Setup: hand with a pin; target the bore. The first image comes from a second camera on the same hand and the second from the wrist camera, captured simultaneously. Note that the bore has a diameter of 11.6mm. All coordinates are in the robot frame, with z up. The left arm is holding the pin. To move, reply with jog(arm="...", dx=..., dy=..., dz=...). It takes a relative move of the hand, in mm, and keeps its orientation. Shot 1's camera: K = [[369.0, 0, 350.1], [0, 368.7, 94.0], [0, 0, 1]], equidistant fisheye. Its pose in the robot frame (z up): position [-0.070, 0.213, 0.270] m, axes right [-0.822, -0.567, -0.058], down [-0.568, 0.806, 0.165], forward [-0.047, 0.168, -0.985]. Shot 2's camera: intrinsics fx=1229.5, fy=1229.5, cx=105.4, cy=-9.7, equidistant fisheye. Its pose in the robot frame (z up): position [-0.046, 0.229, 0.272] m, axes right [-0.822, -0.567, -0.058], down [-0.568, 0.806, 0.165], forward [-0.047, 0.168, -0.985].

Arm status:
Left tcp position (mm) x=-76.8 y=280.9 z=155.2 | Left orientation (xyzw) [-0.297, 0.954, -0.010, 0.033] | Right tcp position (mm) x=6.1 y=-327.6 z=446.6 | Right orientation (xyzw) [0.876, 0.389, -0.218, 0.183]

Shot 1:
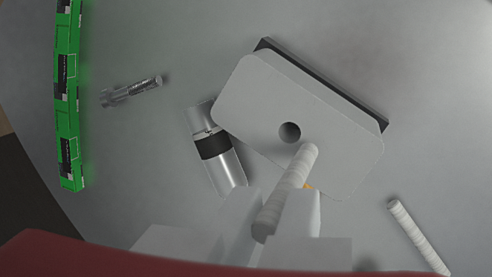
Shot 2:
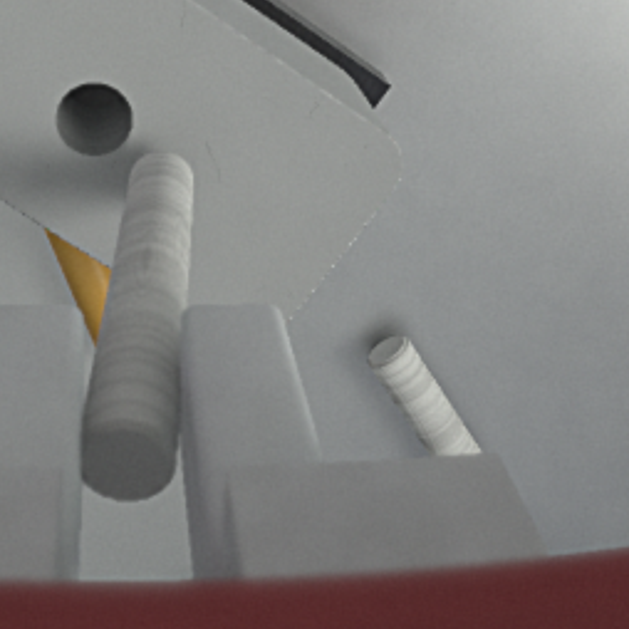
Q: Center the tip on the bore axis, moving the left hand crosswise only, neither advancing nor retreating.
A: jog(arm="left", dx=12.9, dy=-1.0, dz=0.9)
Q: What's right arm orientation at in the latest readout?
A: [0.876, 0.389, -0.218, 0.183]
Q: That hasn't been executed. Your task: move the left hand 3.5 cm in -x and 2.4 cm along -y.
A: jog(arm="left", dx=-35.0, dy=-24.0, dz=0.0)
